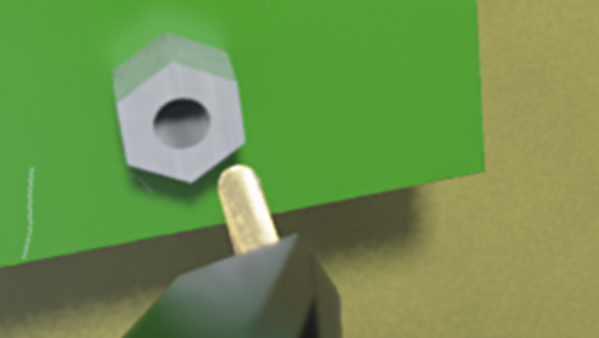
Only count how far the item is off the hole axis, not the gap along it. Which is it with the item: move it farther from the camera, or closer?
Move it closer to the camera, 0.8 mm.
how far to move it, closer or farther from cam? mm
closer, 0.8 mm
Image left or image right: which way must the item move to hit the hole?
Image left
